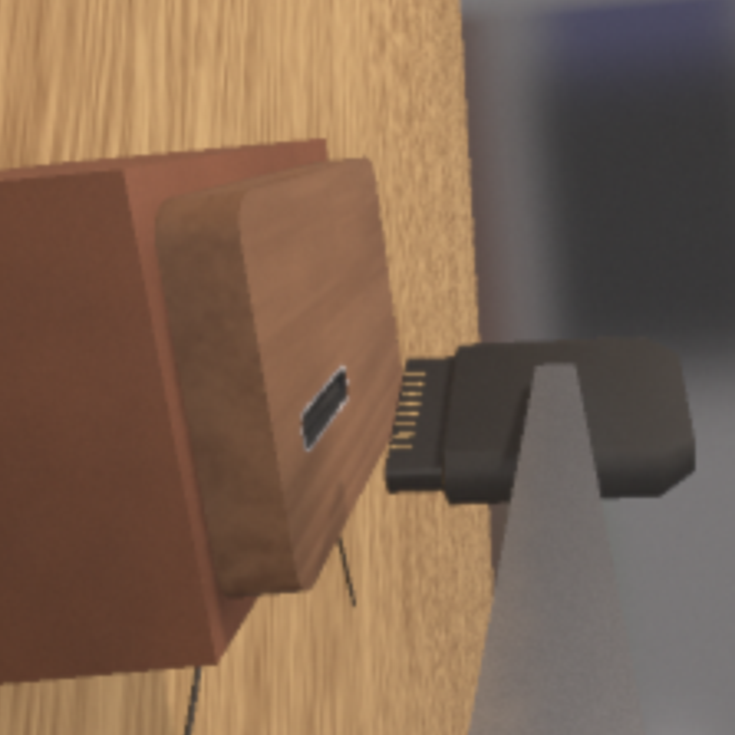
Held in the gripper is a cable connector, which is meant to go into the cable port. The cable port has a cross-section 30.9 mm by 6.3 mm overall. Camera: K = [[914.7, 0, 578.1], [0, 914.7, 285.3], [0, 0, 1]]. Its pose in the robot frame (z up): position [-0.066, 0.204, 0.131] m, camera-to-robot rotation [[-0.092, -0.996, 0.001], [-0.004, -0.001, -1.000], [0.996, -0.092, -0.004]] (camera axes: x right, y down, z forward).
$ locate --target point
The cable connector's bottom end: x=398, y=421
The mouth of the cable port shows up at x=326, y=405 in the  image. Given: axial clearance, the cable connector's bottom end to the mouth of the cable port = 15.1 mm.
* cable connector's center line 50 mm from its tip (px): x=682, y=410
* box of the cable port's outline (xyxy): [302, 369, 346, 447]
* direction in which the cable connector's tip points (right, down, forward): [-1.00, 0.04, -0.01]
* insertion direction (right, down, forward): [-1.00, 0.09, 0.00]
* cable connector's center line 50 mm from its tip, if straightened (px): x=681, y=395
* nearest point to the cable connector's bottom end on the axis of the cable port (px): x=407, y=397
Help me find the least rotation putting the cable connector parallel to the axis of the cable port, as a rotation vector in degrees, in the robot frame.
[-1, 3, 0]
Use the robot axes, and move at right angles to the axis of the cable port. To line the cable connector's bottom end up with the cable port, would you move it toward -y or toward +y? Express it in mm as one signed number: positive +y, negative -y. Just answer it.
-9.7
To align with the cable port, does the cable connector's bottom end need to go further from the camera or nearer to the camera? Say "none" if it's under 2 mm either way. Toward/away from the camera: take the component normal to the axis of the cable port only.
further
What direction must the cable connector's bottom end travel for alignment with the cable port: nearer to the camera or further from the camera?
further
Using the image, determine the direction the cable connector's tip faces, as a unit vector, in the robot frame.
[0.05, 0.01, -1.00]
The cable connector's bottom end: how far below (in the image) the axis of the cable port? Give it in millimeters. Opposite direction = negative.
4.1
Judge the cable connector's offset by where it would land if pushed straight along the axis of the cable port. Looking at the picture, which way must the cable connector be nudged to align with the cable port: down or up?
Up
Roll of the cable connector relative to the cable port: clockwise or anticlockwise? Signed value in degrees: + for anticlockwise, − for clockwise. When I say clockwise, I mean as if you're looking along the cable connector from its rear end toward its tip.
23
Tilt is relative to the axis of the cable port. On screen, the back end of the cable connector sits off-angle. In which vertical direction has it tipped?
Down
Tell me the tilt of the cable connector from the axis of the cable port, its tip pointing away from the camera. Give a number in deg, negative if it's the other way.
-1
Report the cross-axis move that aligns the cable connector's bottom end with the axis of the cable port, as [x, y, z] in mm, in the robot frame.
[3.0, -9.7, 0.0]
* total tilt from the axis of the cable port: 3°
